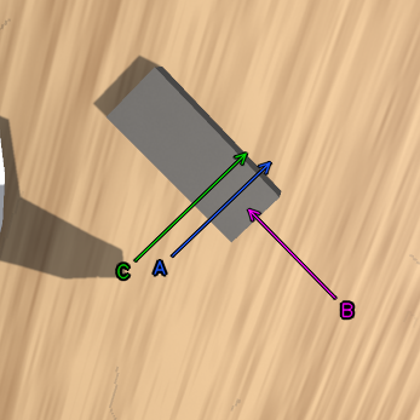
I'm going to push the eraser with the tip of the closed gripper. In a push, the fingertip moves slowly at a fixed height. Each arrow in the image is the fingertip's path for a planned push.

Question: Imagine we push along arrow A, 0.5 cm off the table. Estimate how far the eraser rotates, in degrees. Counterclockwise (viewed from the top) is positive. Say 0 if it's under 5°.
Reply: 51
